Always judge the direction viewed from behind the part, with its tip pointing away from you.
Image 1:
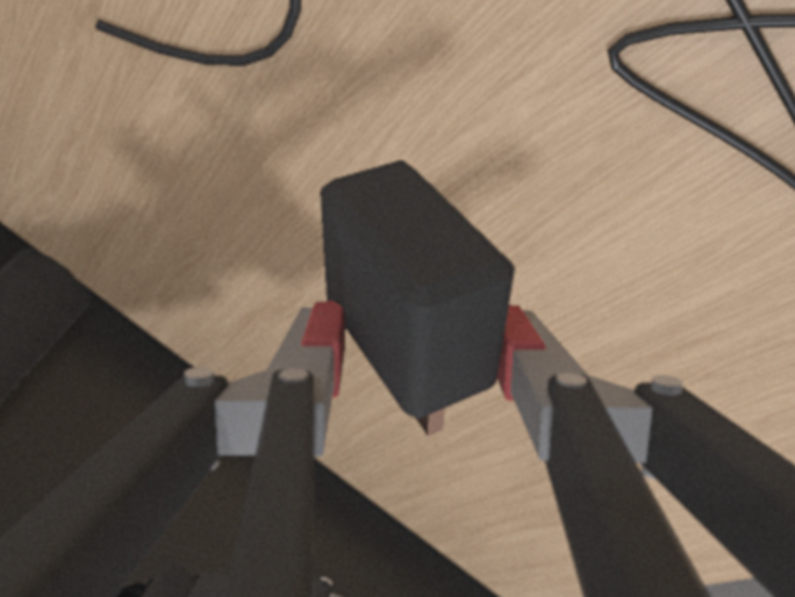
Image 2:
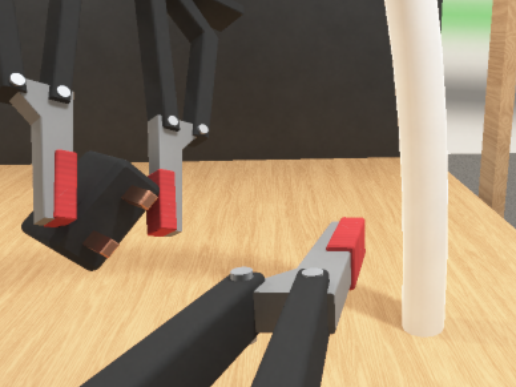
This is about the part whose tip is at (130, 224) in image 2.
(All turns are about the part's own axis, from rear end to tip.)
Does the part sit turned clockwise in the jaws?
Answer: no

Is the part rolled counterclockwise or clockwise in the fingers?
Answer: counterclockwise
